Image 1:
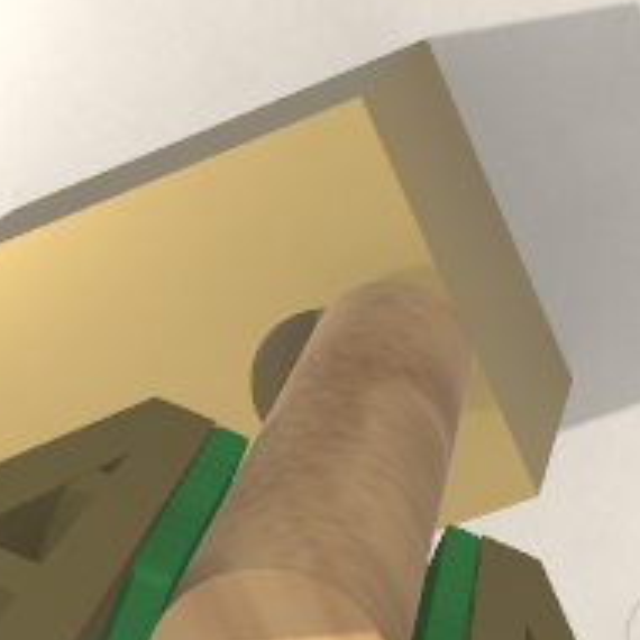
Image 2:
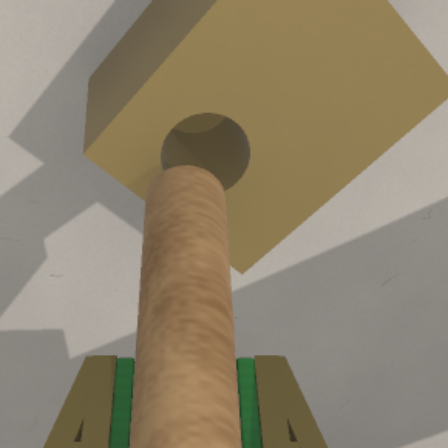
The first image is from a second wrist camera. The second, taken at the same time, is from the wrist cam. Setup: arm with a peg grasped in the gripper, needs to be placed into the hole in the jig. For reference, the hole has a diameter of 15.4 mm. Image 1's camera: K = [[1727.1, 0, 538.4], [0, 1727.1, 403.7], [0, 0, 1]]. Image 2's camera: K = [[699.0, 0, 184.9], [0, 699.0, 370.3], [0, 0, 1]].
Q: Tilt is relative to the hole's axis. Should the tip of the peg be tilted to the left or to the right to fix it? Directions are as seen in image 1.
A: The tip should be tilted to the right.

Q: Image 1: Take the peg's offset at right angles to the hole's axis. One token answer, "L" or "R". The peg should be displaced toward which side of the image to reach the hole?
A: L

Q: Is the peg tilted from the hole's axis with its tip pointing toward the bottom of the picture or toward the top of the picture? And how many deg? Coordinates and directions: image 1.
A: down, 2 degrees

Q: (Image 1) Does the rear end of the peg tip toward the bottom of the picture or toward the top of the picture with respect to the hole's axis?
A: up

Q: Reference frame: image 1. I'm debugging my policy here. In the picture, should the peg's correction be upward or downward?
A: Downward

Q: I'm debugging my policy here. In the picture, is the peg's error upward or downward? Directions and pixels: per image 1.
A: Upward

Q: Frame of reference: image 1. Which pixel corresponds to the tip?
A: [390, 358]

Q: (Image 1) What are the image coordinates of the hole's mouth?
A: [333, 389]

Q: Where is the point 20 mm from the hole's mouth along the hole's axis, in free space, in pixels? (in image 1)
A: [276, 477]

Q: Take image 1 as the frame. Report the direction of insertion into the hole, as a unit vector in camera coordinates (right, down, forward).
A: [0.12, -0.35, 0.93]

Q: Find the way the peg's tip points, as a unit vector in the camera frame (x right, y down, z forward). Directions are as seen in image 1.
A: [0.03, -0.33, 0.94]

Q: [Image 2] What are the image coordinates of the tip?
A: [185, 200]

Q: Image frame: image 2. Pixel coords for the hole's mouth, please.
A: [205, 156]

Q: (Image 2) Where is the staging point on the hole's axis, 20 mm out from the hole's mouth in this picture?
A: [217, 221]

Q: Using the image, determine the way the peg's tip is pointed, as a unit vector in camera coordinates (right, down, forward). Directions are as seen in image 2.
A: [0.00, -0.75, 0.66]

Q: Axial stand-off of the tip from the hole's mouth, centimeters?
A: 0.33 cm

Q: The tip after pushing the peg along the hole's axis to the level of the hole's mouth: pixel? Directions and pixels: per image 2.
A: [184, 190]

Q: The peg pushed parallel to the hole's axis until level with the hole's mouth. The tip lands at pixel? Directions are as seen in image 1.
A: [398, 346]

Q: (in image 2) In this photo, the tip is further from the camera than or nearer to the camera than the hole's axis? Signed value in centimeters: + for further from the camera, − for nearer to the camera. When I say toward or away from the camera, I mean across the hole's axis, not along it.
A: +0.59

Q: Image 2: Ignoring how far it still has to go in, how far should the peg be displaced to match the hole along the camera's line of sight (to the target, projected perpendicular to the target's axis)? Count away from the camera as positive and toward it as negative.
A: -5.9 mm
